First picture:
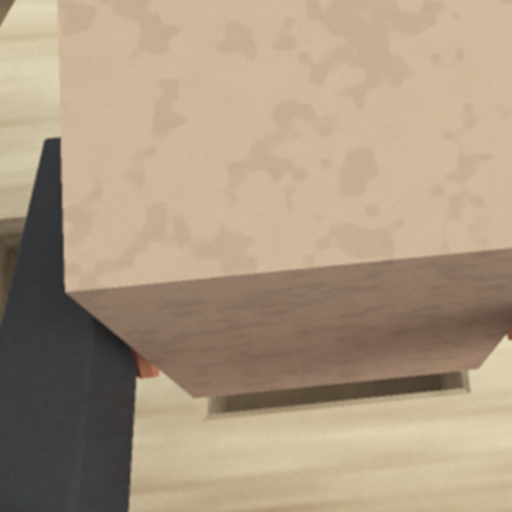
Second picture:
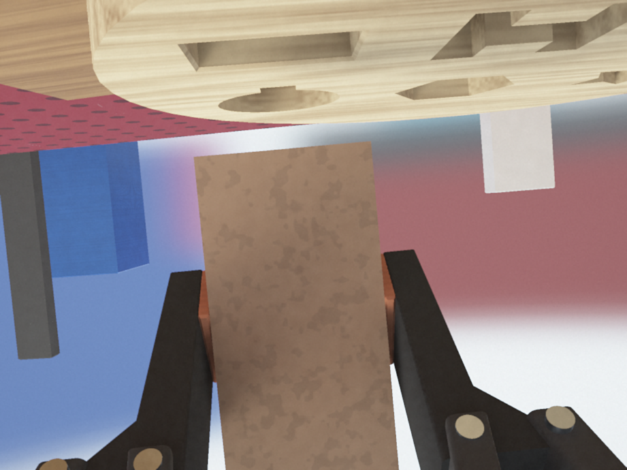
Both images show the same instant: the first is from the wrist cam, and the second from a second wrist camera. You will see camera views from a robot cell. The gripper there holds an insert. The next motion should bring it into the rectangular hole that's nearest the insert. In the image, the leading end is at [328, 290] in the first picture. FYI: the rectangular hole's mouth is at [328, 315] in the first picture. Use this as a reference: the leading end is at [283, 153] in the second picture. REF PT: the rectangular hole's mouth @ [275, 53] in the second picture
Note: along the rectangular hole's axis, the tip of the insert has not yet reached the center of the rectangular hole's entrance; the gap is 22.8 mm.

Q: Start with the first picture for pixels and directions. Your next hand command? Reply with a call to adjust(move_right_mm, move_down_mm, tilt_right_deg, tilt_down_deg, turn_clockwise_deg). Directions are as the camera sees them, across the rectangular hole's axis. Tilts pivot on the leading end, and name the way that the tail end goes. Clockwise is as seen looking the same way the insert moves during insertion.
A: adjust(-0.1, -0.1, 1, 0, 0)
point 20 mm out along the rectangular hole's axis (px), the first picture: [327, 293]
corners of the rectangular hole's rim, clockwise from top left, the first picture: [197, 246], [443, 222], [464, 387], [207, 414]
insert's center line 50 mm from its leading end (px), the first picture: [320, 204]
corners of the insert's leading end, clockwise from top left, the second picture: [193, 156], [370, 141], [357, 151], [208, 164]
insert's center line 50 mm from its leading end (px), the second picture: [303, 368]
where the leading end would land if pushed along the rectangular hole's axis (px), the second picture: [274, 52]
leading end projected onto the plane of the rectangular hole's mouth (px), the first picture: [329, 316]
